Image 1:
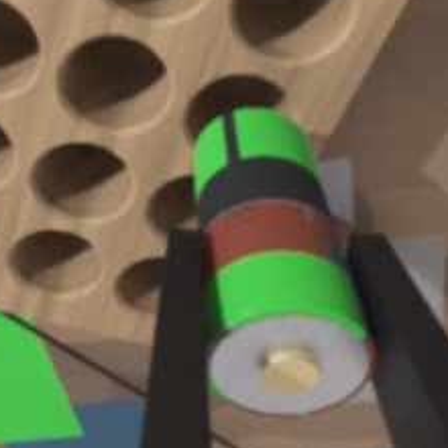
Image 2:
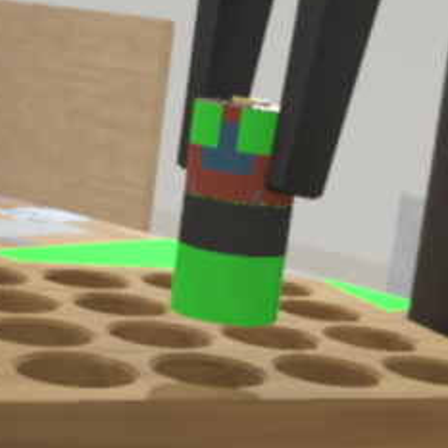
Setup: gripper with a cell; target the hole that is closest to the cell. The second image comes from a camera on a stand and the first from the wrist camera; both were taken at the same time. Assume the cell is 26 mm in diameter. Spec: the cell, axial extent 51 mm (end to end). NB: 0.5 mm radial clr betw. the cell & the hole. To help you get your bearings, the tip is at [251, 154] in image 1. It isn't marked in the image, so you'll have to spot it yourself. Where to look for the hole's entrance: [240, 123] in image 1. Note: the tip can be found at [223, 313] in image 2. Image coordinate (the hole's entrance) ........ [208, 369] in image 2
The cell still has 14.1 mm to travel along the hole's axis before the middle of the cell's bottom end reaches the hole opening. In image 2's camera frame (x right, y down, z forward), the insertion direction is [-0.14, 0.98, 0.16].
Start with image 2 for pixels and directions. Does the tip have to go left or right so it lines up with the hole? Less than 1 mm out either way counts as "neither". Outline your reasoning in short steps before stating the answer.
Tip at [223, 313], hole at [208, 369]
Gap along the axis ≈ 14.1 mm
Pushed straight in, it lands at [215, 370]
Its miss has a component of 6.8 px right
Scale that way ≈ 4.15 px/mm
Offset = 6.8 / 4.15 = 1.6 mm
=> left
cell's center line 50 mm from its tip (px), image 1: [288, 367]
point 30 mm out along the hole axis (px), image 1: [254, 208]
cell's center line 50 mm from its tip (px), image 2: [251, 104]
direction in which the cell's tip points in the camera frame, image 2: [-0.14, 0.98, 0.16]
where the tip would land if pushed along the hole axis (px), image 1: [245, 119]
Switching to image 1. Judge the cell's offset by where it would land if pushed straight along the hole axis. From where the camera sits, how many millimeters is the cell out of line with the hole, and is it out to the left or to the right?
1.3 mm, to the right
